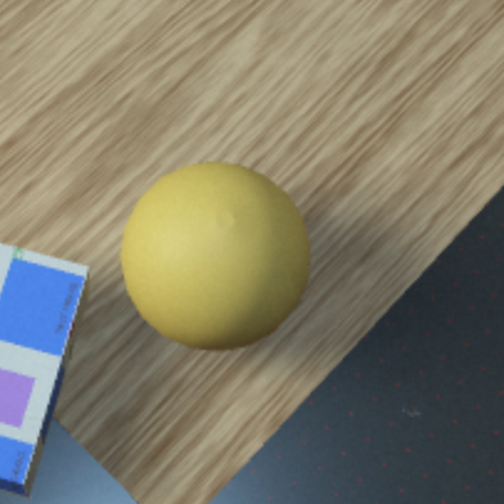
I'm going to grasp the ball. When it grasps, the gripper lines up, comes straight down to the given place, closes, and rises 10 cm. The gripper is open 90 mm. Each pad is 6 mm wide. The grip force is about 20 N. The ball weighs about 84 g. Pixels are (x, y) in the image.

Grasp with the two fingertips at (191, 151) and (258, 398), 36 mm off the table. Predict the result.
It's held firmly, and lifts cleanly.
